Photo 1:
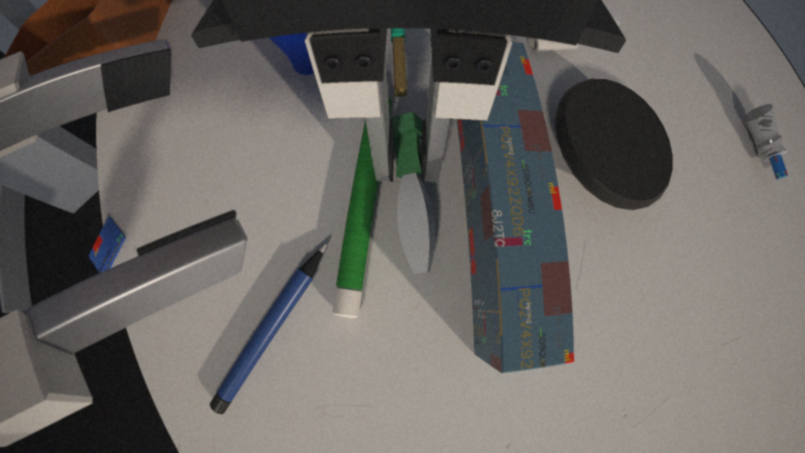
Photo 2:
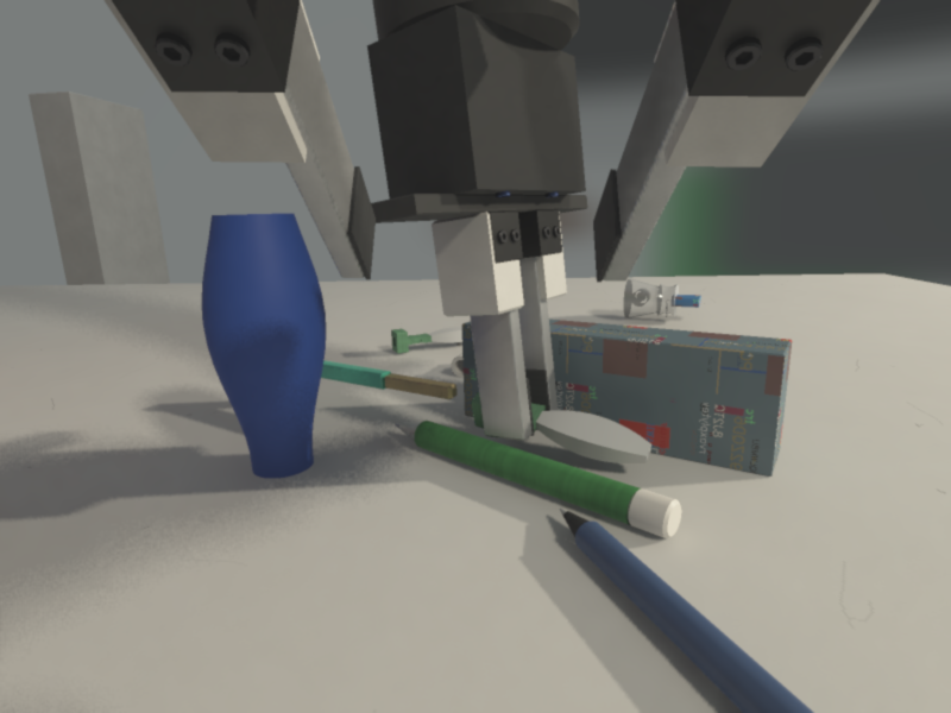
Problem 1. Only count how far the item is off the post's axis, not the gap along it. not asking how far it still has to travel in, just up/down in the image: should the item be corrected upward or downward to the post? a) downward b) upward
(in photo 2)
b

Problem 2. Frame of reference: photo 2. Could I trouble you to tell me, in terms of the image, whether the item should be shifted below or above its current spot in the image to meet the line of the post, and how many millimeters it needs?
Above, 2 mm

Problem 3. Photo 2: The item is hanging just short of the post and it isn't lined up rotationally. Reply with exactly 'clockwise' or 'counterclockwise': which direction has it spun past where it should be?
counterclockwise

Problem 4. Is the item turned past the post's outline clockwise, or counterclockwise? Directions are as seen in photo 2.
counterclockwise

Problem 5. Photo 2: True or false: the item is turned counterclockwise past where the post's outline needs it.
True

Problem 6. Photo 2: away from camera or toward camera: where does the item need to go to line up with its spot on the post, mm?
toward camera, 2 mm

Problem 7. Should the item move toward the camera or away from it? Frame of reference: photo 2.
toward

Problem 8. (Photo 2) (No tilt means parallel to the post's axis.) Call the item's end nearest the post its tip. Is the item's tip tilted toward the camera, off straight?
Yes.

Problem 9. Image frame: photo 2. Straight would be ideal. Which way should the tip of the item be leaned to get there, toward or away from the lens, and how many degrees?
Away from the lens, 7°

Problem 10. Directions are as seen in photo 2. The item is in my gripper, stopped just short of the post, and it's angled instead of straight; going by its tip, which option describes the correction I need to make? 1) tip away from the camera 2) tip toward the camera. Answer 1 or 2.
1

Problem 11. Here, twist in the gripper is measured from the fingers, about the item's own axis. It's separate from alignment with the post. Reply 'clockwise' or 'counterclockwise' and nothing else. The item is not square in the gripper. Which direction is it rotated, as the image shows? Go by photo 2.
counterclockwise

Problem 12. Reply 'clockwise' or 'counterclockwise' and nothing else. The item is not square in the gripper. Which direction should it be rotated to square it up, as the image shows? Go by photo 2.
clockwise

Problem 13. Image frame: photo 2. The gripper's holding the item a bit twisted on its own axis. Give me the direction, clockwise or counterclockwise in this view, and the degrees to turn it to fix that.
Clockwise, 24°

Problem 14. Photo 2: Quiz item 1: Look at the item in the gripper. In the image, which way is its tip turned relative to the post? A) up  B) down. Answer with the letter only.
A
